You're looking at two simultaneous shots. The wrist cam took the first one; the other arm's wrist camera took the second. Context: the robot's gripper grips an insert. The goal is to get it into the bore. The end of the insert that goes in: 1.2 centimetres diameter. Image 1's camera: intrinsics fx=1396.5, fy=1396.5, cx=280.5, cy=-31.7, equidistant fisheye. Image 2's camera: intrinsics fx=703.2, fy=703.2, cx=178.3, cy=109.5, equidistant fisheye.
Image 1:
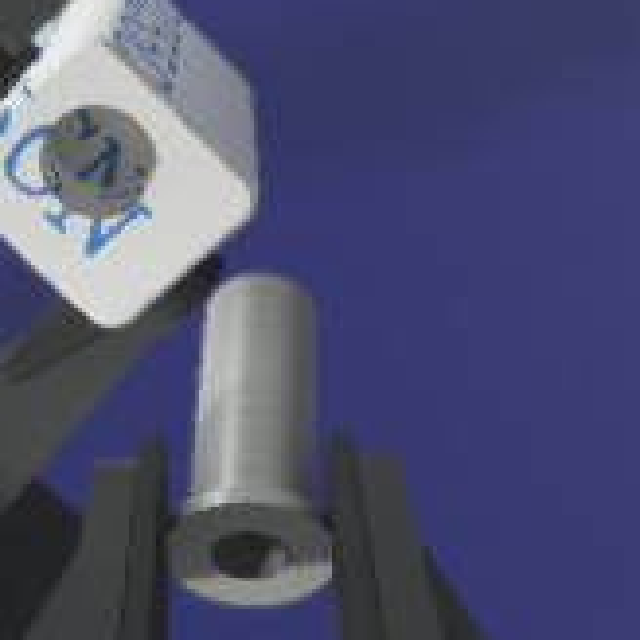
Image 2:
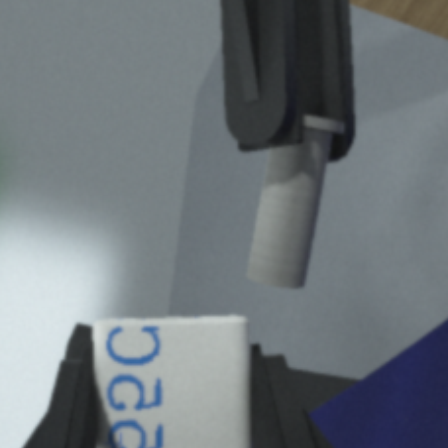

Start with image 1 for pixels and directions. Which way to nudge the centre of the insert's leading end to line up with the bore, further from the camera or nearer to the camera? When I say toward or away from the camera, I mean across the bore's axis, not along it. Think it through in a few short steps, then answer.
Image 1: tip at [261, 314], bore at [98, 162]
Image 2: tip at [275, 280], bore at [158, 318]
Let g be the gap along the axis, d the offset away from image 1's camera, and s the offset to the right in image 1
s ≈ 19.5 mm
In image 1 it looks 11.5 mm out along the axis: 0.33 g + 0.93 d - 0.18 s = 11.5
In image 2 it looks 6.8 mm out along the axis: 1.0 g - 0.01 d + 0.01 s = 6.8
Solving: g = 6.7 mm, d = 13.7 mm
Answer: Nearer

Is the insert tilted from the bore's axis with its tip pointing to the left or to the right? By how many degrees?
Right, 1 degree

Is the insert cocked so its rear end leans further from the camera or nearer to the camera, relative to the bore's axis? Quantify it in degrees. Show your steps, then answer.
Tip at [261, 314]
30 mm back along its center line: [251, 527]
If it were straight, that would be at [269, 452]
The difference has a component of 84.7 px further from the camera
At about 9.01 px/mm, that's 84.7 / 9.01 = 9.4 mm
Its rear end leans asin(9.4 / 30) = 18° that way, so its tip points nearer to the camera
Answer: Further, 18 degrees

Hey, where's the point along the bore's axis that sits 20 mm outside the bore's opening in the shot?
[80, 227]

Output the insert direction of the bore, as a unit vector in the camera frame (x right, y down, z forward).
[-0.04, -0.19, 0.98]

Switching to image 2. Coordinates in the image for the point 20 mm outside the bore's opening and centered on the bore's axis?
[156, 218]

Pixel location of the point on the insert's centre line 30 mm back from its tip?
[301, 134]

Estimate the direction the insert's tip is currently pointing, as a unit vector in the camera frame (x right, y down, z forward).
[-0.17, 0.99, -0.02]

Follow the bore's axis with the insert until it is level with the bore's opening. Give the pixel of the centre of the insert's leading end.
[277, 314]

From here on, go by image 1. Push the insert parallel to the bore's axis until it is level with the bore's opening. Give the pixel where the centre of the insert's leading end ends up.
[260, 290]
